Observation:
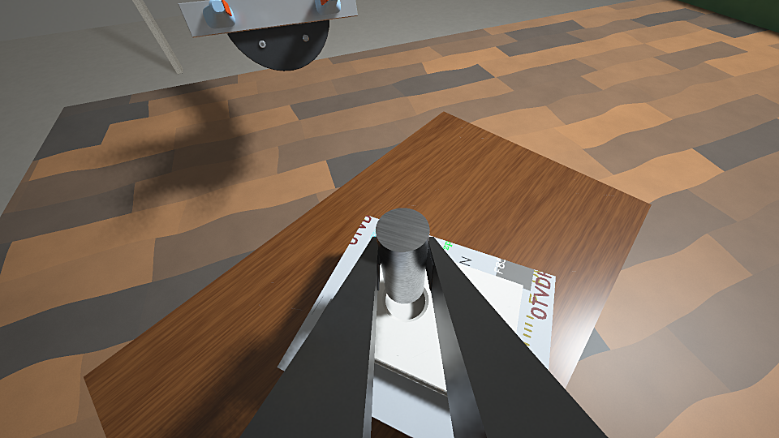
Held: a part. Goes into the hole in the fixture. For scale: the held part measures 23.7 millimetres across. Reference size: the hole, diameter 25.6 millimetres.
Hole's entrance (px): (405, 298)
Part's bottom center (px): (404, 284)
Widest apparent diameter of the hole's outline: 40 px
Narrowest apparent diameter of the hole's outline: 39 px
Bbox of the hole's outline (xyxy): [385, 279, 425, 318]
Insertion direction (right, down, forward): [0.02, 0.60, 0.80]
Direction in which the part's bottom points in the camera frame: [0.06, 0.60, 0.80]
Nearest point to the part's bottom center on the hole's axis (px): (405, 289)
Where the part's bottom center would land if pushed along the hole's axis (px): (403, 293)
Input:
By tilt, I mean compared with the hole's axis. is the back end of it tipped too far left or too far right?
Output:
left
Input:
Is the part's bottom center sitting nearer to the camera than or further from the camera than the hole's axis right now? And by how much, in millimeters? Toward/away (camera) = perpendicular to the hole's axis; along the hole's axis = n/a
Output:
Further, 3.1 mm
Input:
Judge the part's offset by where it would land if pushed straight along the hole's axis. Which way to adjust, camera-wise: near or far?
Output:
Near.
